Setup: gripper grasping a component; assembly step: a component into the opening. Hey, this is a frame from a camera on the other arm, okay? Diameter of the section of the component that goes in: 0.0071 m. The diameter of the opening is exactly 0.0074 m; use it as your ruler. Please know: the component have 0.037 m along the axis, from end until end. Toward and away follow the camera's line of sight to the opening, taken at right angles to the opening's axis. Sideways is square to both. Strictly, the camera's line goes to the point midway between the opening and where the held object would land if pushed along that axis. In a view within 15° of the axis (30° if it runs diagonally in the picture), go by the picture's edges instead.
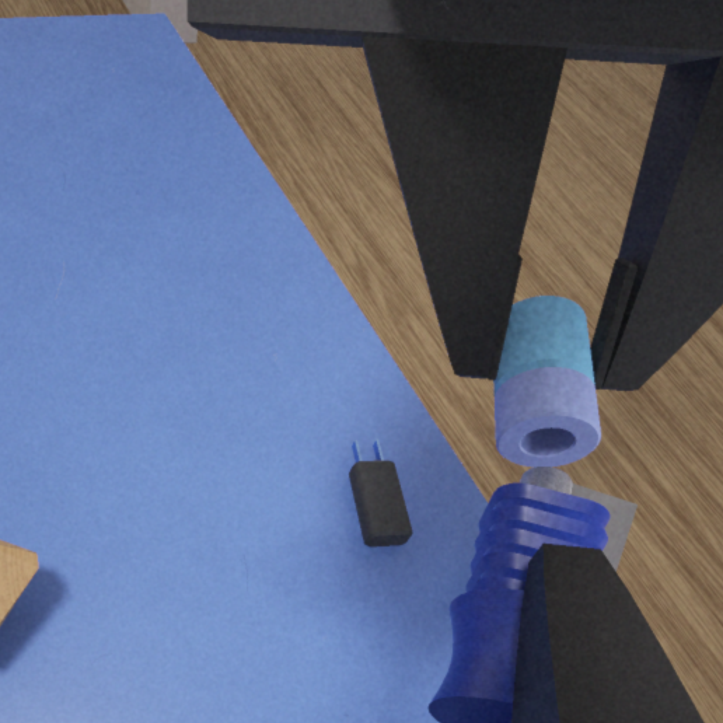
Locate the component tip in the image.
[546, 480]
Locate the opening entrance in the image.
[547, 443]
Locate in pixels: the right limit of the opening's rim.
[574, 440]
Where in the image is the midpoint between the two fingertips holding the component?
[528, 590]
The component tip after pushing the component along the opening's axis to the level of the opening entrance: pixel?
[544, 451]
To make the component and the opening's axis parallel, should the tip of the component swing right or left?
Left
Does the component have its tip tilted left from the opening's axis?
No
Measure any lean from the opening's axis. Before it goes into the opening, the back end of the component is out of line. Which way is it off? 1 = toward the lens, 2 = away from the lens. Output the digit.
1
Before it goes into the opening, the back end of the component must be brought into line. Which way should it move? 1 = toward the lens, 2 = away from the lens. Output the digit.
2
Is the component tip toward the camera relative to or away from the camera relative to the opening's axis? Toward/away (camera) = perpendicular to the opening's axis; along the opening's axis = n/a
Away
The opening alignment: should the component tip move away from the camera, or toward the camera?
Toward
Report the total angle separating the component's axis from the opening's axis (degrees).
11.5
